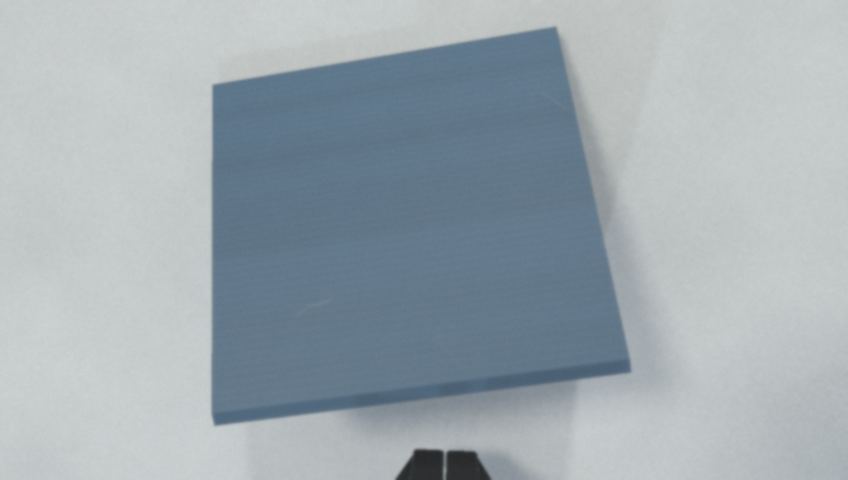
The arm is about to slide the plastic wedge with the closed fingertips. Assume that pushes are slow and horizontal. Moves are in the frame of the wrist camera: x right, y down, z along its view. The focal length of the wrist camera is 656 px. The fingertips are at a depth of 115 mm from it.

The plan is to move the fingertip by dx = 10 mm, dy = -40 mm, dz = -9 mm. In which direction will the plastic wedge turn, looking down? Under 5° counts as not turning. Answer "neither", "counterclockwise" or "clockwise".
counterclockwise

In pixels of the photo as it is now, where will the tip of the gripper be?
(511, 241)

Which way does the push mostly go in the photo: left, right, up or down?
up

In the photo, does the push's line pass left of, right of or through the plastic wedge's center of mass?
Right of it
